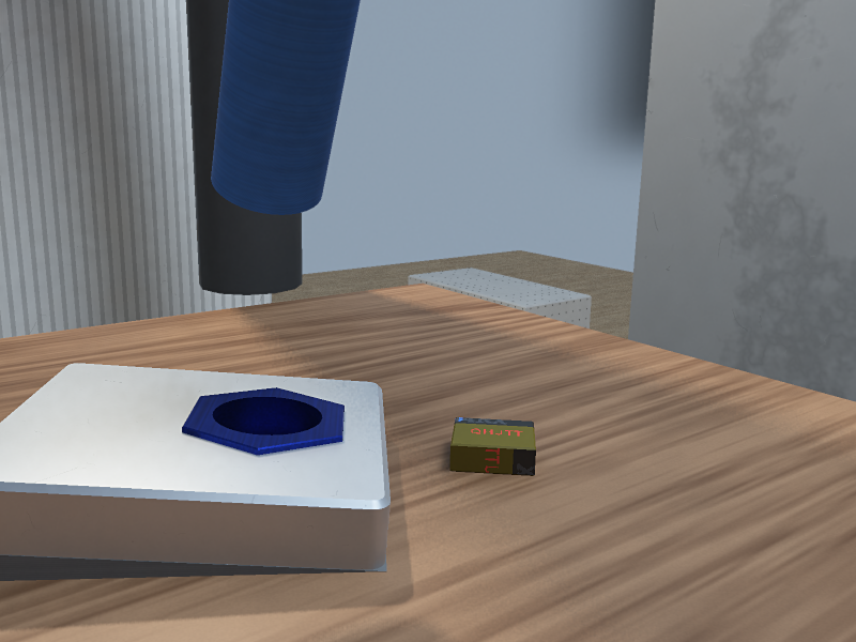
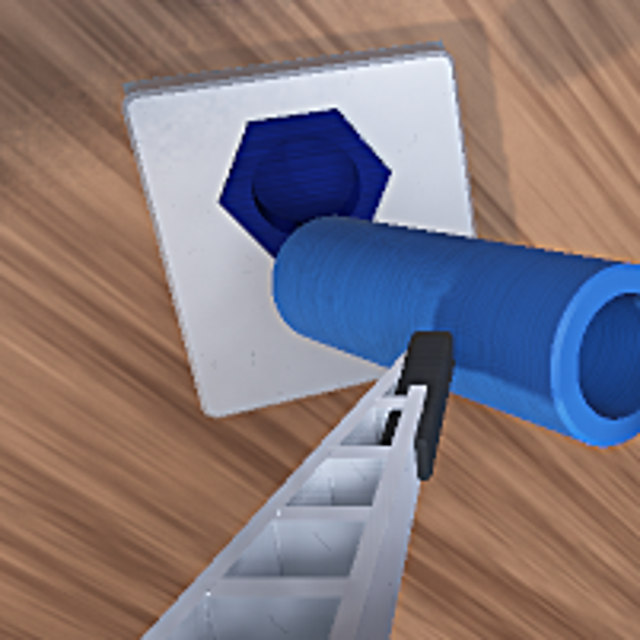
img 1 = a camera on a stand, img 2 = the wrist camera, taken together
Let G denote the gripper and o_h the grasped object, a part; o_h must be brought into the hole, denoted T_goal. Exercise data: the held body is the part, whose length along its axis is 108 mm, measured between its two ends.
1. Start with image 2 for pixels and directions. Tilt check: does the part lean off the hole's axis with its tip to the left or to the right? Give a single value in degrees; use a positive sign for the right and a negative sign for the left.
-24
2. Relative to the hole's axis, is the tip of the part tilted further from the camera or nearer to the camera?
Further
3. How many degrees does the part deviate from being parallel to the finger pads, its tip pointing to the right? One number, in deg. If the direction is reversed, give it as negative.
-43
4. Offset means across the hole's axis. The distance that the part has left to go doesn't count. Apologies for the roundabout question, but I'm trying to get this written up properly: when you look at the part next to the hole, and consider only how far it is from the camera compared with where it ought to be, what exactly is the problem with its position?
It's too far from the camera
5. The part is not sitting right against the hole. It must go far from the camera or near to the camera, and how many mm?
Near to the camera, by 3.7 mm.
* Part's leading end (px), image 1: [267, 184]
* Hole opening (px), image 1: [268, 414]
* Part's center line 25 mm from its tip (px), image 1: [278, 108]
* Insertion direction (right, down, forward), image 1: [-0.09, 0.97, 0.23]
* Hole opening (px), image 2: [307, 187]
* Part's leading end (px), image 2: [332, 278]
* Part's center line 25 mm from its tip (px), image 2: [381, 291]
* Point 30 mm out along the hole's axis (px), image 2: [315, 215]
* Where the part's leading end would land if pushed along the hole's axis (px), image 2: [309, 198]
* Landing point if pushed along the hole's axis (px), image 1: [256, 413]
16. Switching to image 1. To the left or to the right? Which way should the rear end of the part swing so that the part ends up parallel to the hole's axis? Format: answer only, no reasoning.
Left
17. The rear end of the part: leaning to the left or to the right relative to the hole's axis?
Right
